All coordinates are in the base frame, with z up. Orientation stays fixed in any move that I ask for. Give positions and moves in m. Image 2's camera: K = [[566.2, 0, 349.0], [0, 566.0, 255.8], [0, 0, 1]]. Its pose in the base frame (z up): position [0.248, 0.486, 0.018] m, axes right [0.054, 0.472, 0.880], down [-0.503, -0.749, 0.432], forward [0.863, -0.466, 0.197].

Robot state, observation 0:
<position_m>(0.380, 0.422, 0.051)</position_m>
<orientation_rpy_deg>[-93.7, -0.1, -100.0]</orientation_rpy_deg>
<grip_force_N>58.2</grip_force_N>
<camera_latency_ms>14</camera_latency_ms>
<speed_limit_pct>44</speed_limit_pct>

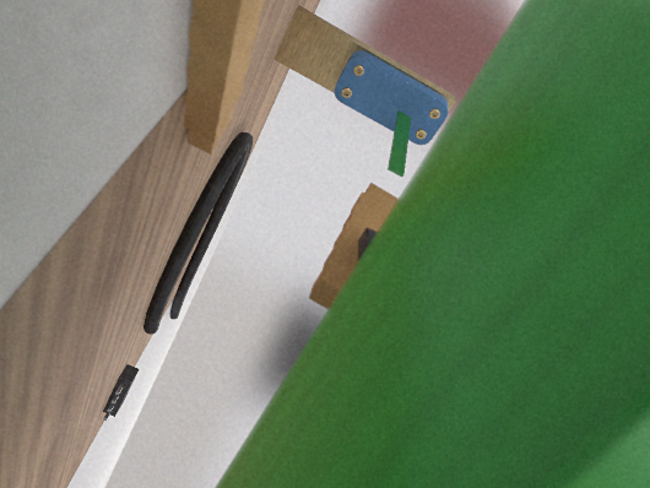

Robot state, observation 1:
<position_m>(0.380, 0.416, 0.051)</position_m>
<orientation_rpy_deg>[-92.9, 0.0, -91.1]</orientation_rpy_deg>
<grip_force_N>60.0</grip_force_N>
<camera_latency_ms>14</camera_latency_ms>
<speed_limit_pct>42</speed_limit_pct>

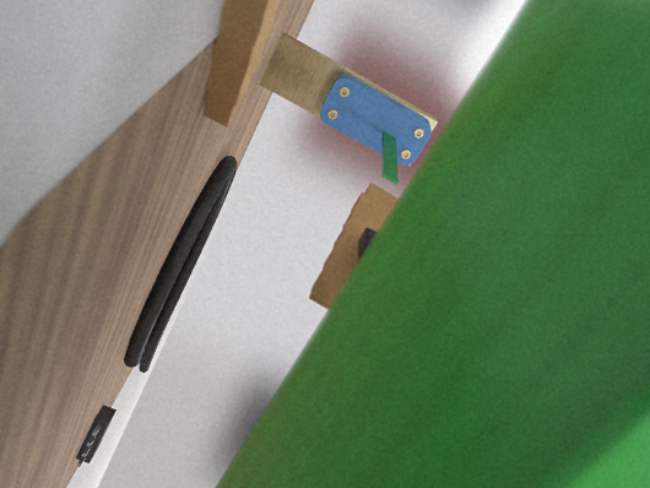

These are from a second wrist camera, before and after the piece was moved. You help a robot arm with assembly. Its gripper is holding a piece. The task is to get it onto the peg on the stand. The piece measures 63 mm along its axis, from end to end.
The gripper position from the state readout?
(0.380, 0.416, 0.051)

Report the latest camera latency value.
14 ms

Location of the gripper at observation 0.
(0.380, 0.422, 0.051)

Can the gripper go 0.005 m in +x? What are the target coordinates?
(0.385, 0.416, 0.051)
